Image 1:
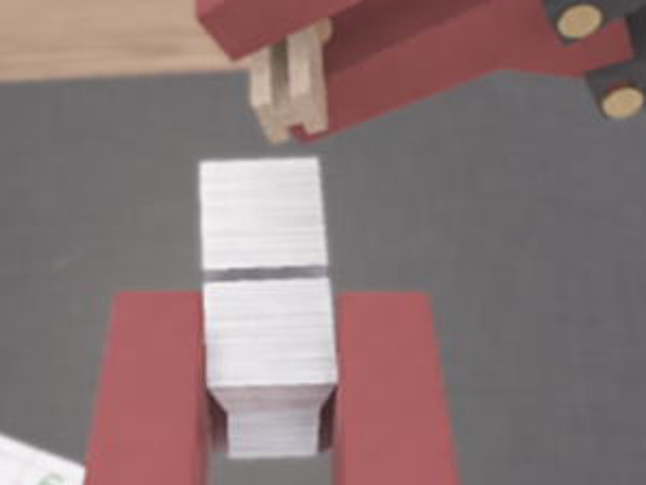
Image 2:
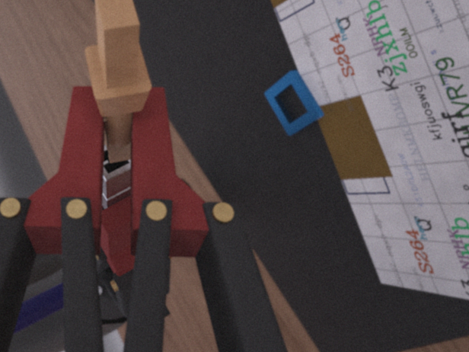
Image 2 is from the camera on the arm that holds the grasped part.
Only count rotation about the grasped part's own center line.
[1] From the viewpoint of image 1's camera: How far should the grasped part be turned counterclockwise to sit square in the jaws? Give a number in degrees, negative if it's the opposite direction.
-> 12.2
